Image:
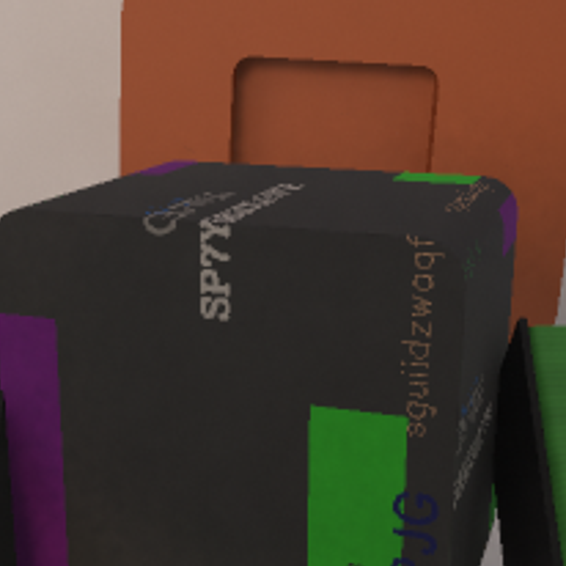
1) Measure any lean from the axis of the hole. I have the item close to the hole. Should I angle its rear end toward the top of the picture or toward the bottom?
Bottom

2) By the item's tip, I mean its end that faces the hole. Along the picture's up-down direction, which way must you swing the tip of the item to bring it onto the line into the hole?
Upward

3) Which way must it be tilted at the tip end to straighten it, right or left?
left

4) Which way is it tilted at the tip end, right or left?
right

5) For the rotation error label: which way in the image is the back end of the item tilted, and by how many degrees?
Left, 16°

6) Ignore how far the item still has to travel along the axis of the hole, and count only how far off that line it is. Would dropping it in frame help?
No

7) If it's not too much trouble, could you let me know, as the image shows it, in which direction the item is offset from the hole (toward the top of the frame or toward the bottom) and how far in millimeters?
Toward the bottom of the frame, 2.0 mm

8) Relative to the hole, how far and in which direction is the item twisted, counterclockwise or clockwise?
It's twisted 3° counterclockwise.

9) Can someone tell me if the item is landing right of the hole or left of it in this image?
It's landing left of it.

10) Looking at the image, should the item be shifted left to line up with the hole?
No

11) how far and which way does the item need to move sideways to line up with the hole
1.0 mm right
